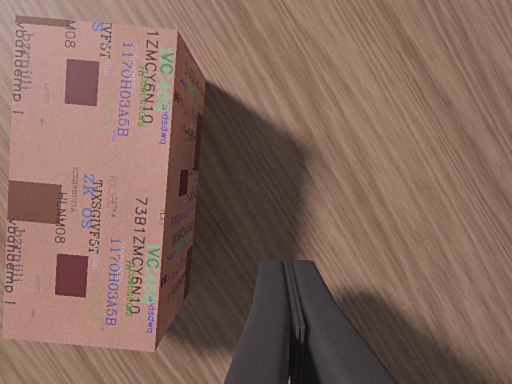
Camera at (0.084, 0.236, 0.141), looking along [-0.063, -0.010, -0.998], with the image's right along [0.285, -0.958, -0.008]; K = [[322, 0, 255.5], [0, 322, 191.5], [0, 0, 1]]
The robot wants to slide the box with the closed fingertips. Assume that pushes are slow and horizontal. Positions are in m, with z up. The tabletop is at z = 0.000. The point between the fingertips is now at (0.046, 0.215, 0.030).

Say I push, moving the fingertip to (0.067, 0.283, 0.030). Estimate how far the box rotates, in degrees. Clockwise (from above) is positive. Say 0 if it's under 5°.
0

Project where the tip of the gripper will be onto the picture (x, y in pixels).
(114, 180)
